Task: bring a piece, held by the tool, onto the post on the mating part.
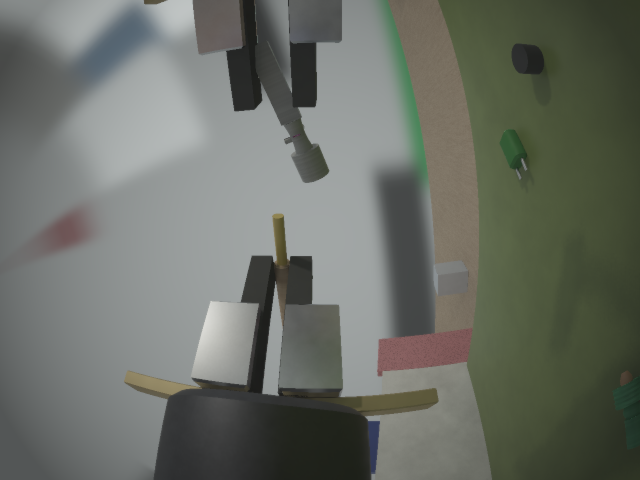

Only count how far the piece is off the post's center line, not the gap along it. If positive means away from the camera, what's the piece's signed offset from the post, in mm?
+30.0 mm

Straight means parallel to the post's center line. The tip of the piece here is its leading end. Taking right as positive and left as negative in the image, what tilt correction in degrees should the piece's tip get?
-22°

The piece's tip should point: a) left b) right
a

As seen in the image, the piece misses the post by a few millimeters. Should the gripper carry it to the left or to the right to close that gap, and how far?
To the left, 18.9 mm

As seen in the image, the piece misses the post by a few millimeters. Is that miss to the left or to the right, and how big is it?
To the right, 18.9 mm
